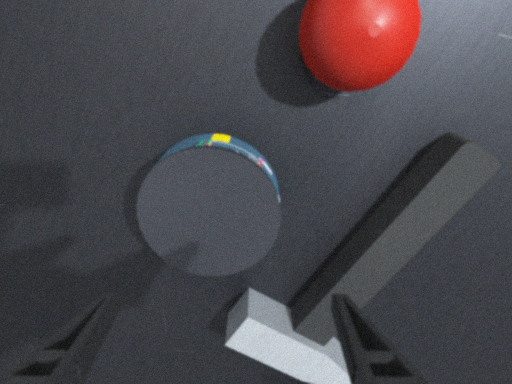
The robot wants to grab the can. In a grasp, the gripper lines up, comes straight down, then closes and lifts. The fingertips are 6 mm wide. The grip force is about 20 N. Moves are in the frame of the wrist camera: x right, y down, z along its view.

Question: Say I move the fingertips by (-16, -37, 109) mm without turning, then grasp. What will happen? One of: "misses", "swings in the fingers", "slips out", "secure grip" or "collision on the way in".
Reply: collision on the way in

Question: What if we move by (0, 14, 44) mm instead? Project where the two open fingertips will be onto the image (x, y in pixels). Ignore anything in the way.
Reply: (160, 299) and (308, 300)

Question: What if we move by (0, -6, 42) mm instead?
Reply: (159, 255) and (309, 255)
